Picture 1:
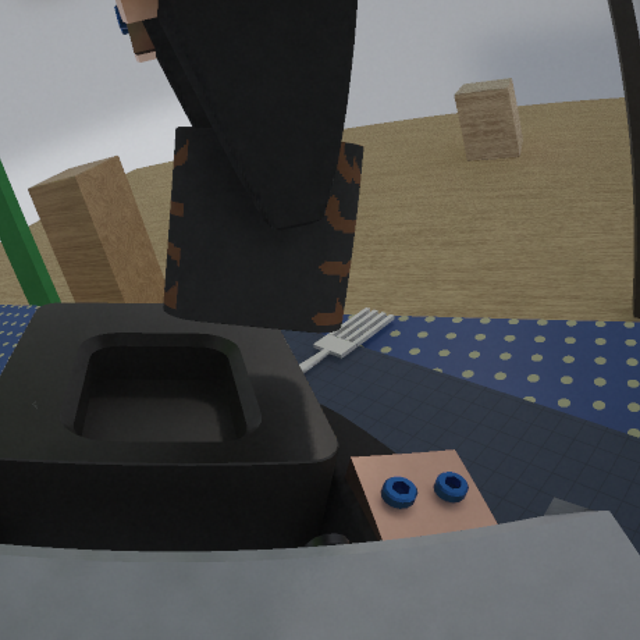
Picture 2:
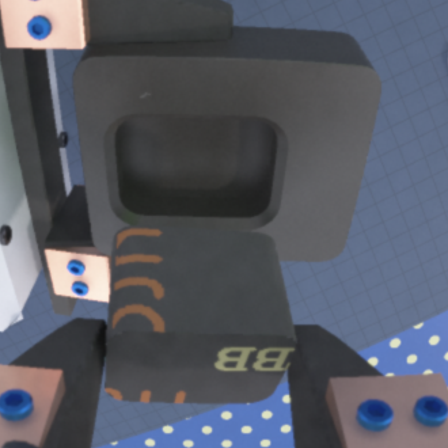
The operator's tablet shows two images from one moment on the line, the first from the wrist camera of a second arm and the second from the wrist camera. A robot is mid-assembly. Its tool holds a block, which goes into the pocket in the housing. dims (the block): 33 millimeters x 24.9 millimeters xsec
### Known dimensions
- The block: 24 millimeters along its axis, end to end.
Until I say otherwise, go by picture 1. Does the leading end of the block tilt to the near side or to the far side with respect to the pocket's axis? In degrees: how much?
5.0 degrees to the near side

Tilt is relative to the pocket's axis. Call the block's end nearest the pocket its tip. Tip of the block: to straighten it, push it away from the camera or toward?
Away

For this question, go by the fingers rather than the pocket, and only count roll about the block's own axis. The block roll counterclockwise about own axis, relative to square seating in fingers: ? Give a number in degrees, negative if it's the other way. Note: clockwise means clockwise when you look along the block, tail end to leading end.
-7.4

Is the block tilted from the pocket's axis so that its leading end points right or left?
Left

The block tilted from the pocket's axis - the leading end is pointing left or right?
Left

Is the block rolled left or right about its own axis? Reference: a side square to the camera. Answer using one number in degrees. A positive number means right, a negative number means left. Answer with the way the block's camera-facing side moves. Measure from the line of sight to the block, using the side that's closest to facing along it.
3.9

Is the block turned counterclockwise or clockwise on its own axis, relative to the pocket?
Clockwise
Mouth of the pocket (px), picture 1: (160, 377)
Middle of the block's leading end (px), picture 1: (249, 296)
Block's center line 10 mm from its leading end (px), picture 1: (256, 233)
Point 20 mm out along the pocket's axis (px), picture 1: (162, 260)
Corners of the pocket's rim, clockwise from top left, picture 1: (92, 336), (225, 337), (253, 433), (67, 431)
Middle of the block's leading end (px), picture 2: (190, 270)
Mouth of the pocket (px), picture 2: (195, 176)
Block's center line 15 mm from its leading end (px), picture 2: (194, 329)
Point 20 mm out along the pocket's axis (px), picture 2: (192, 239)
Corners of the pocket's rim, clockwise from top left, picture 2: (111, 121), (281, 125), (269, 224), (119, 220)
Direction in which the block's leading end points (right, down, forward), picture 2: [-0.04, -0.67, 0.74]
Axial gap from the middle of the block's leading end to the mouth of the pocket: 14.5 mm
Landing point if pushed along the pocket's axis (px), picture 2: (192, 225)
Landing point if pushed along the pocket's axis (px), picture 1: (242, 379)
